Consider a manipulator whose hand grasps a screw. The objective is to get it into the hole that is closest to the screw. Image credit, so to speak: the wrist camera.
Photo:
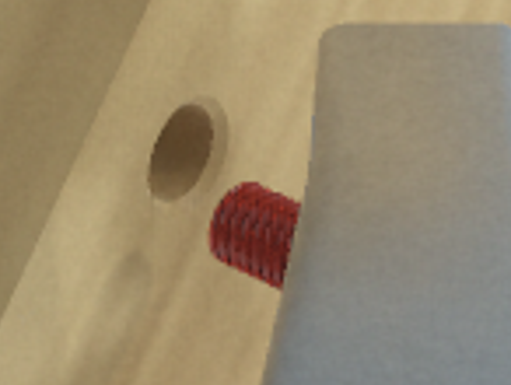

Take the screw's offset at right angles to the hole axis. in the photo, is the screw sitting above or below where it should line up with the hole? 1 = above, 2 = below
2
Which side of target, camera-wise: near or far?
Near.
